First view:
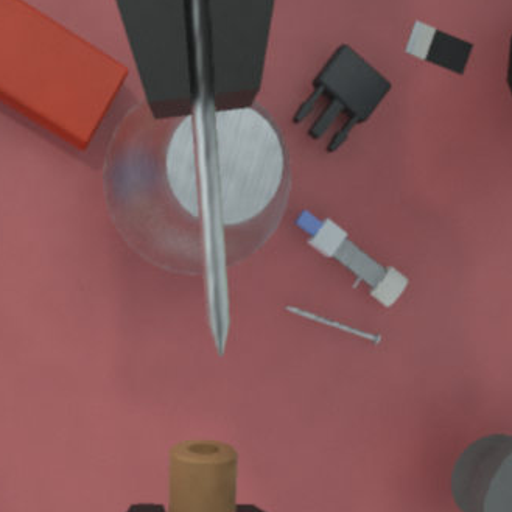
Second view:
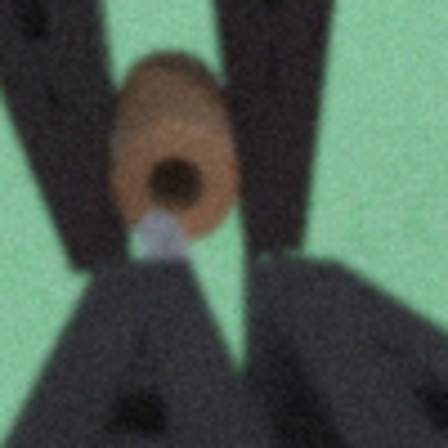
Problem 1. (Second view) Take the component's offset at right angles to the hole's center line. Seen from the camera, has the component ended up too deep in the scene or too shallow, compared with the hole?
Too shallow
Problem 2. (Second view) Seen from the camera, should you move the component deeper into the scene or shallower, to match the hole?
Deeper
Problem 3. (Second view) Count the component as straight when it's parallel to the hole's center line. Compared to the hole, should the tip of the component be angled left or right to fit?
Right.
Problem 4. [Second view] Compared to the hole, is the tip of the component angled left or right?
Left.
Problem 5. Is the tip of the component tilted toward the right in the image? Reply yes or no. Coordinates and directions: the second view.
no
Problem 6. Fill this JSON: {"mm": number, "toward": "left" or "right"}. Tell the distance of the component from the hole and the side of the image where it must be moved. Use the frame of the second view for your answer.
{"mm": 1, "toward": "right"}
